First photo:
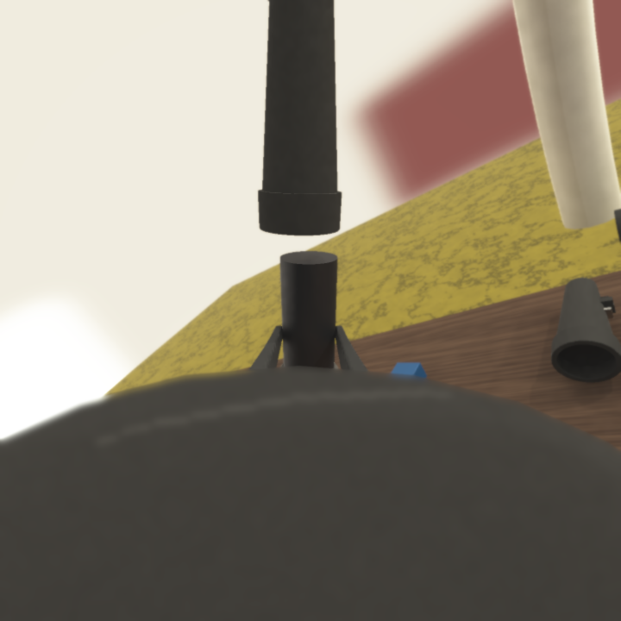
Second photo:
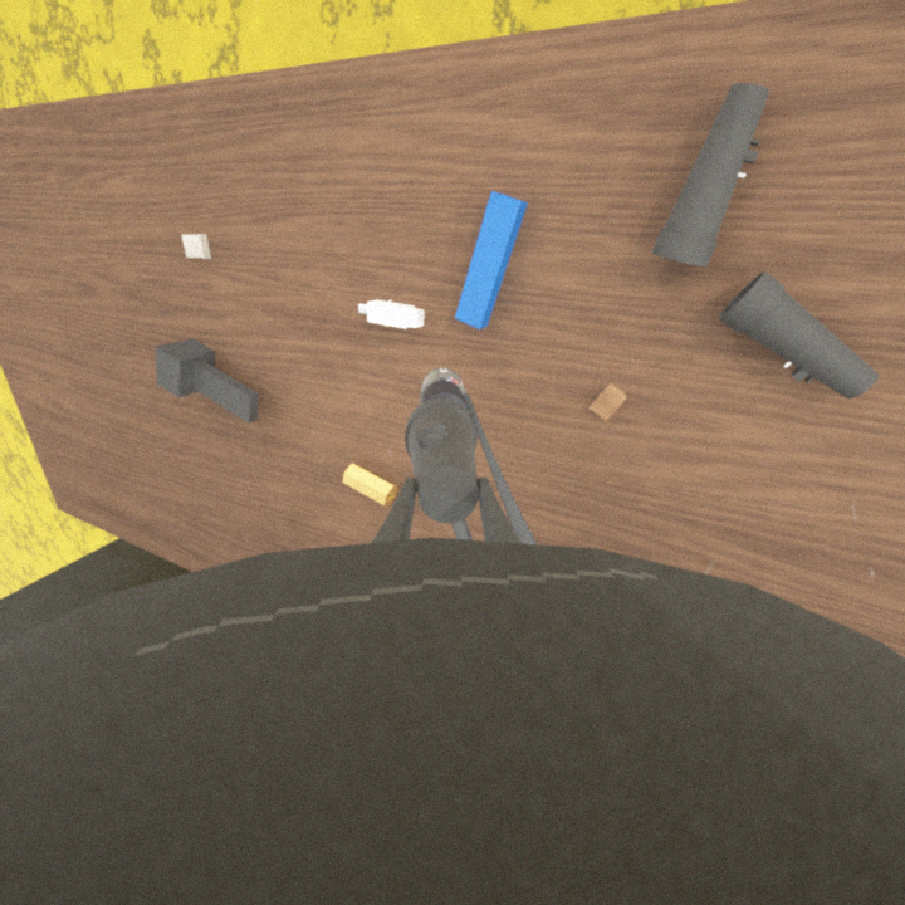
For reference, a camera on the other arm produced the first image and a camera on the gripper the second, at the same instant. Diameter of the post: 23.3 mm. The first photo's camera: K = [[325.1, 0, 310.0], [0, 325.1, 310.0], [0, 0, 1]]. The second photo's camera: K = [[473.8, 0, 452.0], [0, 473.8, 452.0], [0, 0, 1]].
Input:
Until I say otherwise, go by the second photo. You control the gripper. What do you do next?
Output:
Move the held object 1.9 mm right and 4.3 mm up in the image. Then slide it straight on.
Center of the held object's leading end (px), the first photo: (299, 228)
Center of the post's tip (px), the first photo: (308, 257)
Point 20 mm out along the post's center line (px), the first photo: (308, 204)
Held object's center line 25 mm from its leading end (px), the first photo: (300, 154)
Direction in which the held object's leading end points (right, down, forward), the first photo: [-0.02, 0.92, 0.40]
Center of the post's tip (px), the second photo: (444, 417)
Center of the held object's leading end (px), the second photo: (440, 432)
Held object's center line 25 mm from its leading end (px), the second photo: (442, 446)
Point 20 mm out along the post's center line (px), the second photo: (444, 426)
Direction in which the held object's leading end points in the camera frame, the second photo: [-0.05, -0.27, 0.96]
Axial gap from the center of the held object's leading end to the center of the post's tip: 11.7 mm
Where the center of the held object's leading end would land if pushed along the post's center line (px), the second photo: (440, 426)
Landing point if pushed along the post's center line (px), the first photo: (300, 259)
